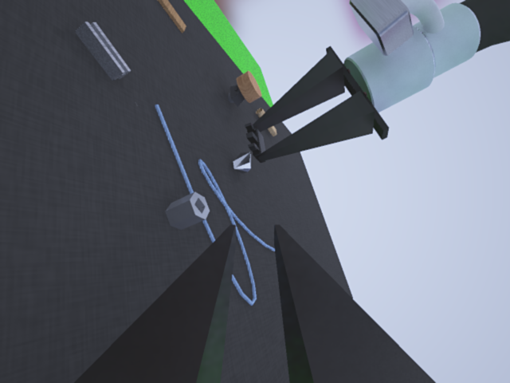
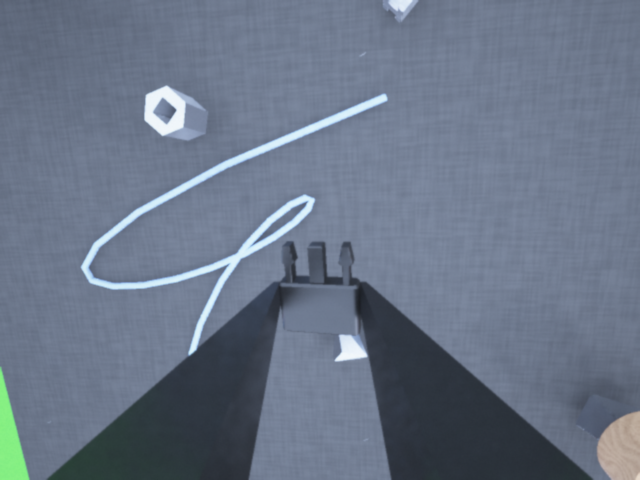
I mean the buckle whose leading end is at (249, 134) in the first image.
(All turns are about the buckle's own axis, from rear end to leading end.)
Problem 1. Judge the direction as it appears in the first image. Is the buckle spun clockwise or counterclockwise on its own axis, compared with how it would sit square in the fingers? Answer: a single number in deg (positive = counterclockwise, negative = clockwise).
-12

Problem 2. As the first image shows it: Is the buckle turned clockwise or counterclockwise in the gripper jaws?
Clockwise
